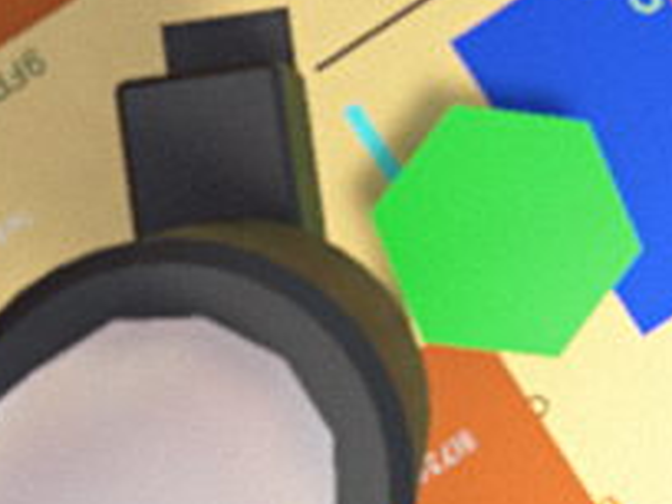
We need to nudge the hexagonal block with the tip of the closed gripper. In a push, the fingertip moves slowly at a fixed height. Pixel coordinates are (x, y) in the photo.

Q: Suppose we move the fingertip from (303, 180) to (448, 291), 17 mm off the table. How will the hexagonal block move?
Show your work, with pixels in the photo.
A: In the photo, it goes mostly right.
The center of mass is at (505, 229).
The push's line passes below the center of mass.
Pushing right, below the center of mass, turns it counterclockwise.
Answer: It slides, and turns counterclockwise by about 35° (seen from above).
